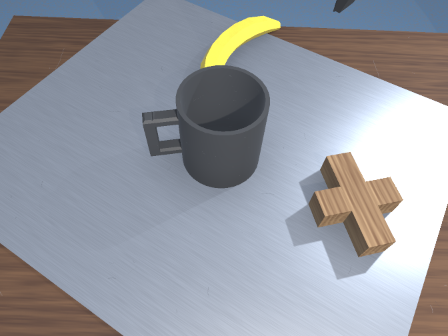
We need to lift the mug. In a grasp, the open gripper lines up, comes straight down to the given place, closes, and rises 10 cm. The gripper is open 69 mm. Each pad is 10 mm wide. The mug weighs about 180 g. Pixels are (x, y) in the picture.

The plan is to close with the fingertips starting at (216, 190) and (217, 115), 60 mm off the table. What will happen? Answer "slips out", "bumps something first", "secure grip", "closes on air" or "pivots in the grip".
secure grip
